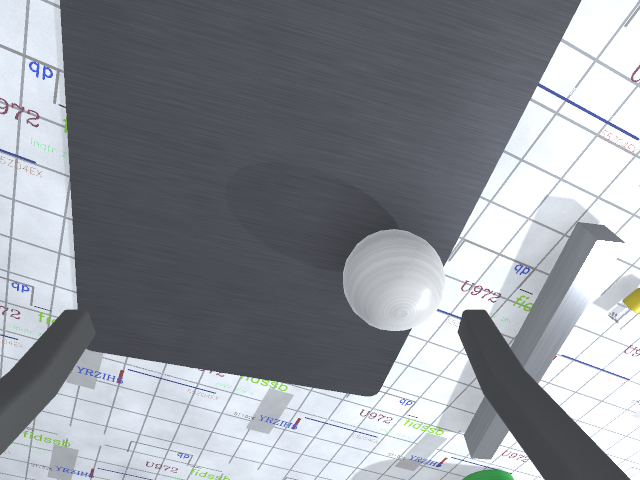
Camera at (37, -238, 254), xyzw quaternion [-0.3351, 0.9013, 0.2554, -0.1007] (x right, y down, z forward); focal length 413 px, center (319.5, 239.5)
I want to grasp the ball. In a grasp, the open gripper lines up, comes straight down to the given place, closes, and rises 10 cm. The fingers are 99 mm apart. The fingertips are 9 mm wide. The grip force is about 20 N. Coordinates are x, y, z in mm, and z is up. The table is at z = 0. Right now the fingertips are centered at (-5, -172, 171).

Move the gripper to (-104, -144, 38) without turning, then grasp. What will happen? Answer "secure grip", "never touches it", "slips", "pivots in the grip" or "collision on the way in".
secure grip

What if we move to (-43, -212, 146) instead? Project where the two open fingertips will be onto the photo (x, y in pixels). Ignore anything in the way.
(298, 252) and (610, 253)

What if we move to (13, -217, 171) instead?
(104, 158) and (573, 160)

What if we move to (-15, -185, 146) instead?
(175, 260) and (489, 260)

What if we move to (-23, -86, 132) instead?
(84, 390) and (306, 389)
